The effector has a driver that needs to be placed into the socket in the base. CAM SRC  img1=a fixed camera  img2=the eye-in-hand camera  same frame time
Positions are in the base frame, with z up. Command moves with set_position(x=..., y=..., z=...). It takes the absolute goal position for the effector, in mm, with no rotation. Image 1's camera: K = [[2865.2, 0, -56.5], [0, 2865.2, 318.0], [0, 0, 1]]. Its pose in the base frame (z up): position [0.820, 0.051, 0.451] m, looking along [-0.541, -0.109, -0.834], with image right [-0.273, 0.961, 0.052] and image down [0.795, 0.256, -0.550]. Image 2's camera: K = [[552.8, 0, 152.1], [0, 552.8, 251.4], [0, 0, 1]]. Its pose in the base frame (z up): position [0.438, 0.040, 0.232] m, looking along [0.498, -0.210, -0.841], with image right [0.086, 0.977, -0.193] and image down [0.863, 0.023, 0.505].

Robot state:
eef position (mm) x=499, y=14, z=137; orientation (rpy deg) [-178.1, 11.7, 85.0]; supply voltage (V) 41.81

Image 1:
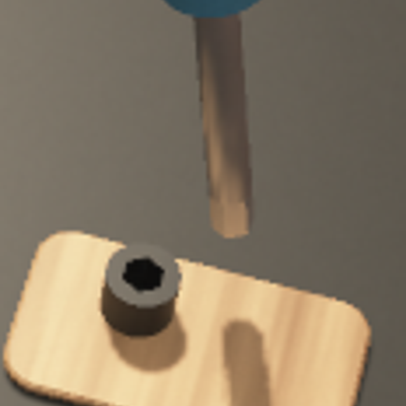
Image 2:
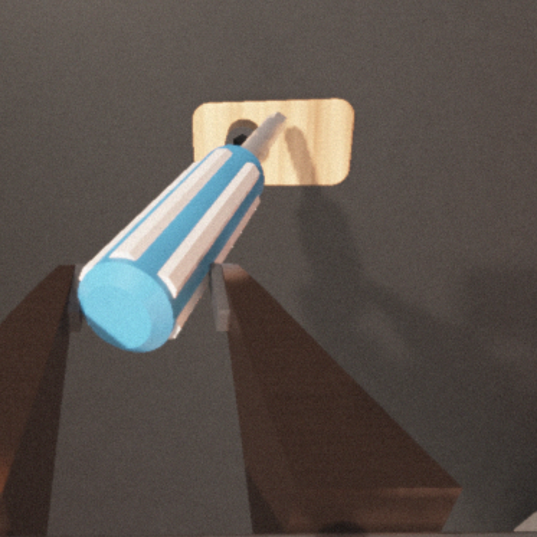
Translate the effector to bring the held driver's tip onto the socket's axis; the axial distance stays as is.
set_position(x=510, y=0, z=137)
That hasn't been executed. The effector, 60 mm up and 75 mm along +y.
set_position(x=499, y=89, z=197)
